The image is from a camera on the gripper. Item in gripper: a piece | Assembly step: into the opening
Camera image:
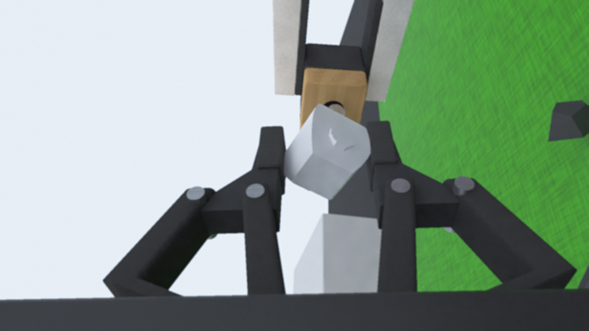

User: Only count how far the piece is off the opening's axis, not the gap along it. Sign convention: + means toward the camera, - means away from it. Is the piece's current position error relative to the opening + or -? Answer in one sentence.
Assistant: The error is +.
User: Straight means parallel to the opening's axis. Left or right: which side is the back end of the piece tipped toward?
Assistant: Left
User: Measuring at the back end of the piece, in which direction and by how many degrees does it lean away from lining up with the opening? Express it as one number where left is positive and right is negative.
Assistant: +8°
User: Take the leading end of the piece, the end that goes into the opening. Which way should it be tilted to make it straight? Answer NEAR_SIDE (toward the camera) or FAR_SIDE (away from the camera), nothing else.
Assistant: NEAR_SIDE
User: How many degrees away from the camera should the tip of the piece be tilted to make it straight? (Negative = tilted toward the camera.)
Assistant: -4°
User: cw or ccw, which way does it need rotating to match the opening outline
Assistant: ccw
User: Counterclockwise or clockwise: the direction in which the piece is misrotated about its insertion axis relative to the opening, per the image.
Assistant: clockwise
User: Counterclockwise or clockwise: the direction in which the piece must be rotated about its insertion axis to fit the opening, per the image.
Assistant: counterclockwise
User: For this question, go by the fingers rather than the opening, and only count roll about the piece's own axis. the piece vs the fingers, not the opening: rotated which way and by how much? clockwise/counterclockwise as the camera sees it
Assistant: clockwise, 31°
